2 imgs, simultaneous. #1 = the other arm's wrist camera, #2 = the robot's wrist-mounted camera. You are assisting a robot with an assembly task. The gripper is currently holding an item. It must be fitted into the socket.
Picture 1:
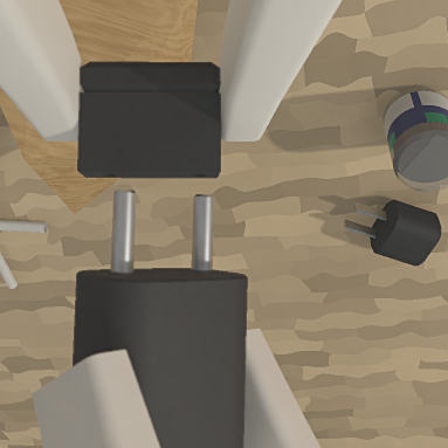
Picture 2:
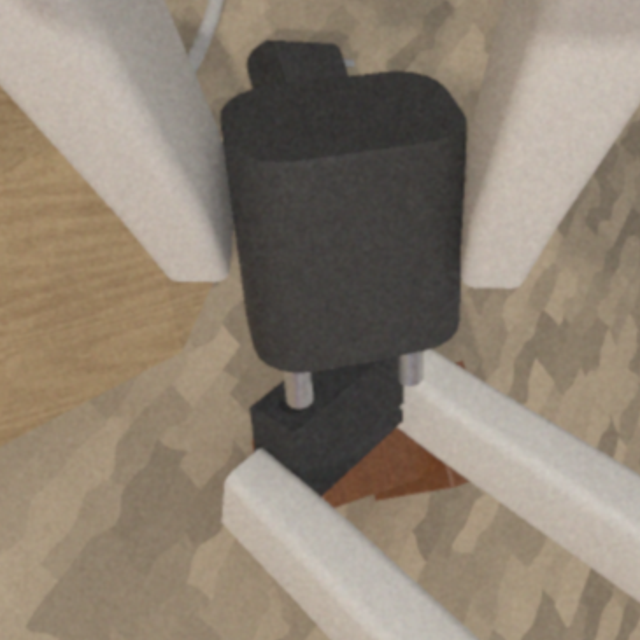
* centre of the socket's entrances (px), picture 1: [150, 175]
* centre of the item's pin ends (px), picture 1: [166, 192]
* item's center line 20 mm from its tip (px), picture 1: [162, 294]
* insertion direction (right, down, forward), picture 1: [0.00, -0.99, 0.13]
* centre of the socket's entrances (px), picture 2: [330, 372]
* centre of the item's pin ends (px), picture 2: [355, 390]
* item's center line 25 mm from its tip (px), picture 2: [350, 271]
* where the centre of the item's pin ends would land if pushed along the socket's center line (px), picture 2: [356, 408]
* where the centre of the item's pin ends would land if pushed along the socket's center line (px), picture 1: [166, 170]
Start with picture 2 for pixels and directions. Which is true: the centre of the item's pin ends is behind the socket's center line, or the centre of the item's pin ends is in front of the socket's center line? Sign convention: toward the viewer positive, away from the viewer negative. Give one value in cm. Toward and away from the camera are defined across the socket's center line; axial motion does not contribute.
0.88
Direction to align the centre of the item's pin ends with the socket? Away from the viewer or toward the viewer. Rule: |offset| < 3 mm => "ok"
away
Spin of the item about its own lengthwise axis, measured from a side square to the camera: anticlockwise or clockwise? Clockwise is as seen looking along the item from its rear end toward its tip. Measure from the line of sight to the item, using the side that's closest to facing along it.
anticlockwise
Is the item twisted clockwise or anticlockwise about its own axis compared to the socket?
clockwise
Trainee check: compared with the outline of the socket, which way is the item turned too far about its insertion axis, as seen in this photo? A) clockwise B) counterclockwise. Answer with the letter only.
A
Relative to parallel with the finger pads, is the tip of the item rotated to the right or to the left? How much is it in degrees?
1 degree right
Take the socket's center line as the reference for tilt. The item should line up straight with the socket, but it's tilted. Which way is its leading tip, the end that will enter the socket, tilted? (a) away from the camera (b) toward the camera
b
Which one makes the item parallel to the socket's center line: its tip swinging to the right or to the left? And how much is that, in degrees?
1 degree left
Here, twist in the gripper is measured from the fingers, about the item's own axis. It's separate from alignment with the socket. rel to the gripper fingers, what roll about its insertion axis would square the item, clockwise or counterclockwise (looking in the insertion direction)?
clockwise
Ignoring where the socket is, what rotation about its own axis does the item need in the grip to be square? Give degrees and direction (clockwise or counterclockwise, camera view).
16° clockwise
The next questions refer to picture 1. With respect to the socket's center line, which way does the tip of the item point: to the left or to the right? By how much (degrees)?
2 degrees right
